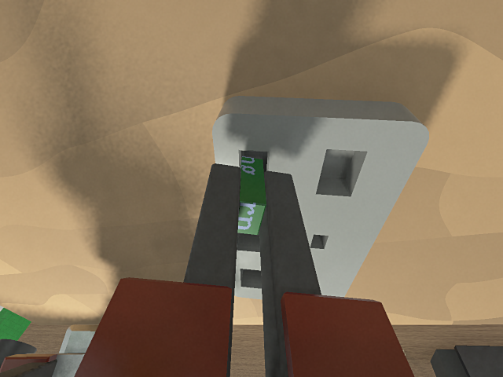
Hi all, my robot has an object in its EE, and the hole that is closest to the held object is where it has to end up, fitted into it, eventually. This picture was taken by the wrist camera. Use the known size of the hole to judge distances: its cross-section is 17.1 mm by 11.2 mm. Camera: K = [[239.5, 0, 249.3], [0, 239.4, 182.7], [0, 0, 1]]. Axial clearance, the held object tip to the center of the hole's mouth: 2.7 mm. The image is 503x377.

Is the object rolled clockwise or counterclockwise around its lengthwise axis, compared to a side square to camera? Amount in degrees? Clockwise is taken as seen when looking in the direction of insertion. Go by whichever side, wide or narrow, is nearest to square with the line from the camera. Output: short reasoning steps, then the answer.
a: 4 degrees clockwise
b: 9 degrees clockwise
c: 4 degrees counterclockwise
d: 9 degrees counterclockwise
Across its tip, its midline runs from [240, 170] to [258, 173]
Square to the camera, that would run from [240, 171] to [258, 171]
So it's rolled about 9° clockwise
Answer: b
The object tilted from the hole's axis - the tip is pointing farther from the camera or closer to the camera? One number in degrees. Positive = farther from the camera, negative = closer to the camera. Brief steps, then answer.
If it were straight, the object would be seen about 37° from end-on
It's seen about 34° from end-on
Its rear end leans 37 - 34 = 3° closer to the camera, so its tip points farther from the camera
Answer: 3
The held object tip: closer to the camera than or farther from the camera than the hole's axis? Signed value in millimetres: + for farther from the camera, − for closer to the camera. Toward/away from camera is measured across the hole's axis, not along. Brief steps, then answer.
Tip at [249, 171], hole at [253, 169]
Gap along the axis ≈ 2.7 mm
Pushed straight in, it lands at [250, 168]
Its miss has a component of 0.3 px closer to the camera
Scale that way ≈ 1.86 px/mm
Offset = 0.3 / 1.86 = 0.2 mm
Answer: -0.2
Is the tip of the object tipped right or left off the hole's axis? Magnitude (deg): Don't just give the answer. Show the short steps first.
Tip at [249, 171]
20 mm back along its center line: [249, 202]
If it were straight, that would be at [243, 204]
The difference has a component of 5.3 px right
At about 2.78 px/mm, that's 5.3 / 2.78 = 1.9 mm
Its rear end leans asin(1.9 / 20) = 5° that way, so its tip points left
Answer: Left, 5 degrees
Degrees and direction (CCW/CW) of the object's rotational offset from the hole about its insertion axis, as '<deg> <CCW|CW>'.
9 CW
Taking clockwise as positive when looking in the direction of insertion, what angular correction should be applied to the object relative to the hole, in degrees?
-9°
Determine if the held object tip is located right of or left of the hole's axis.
Left
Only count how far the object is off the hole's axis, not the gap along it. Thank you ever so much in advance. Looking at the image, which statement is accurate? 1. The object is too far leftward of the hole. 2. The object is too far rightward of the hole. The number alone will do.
1
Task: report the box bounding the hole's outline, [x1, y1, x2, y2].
[240, 151, 267, 185]
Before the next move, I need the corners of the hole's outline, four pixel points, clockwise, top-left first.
[240, 151], [267, 153], [265, 185], [241, 183]
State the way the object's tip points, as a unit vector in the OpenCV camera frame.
[0.00, -0.59, 0.81]
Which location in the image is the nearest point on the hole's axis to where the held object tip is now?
[253, 172]
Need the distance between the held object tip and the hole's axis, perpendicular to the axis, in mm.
1.6 mm
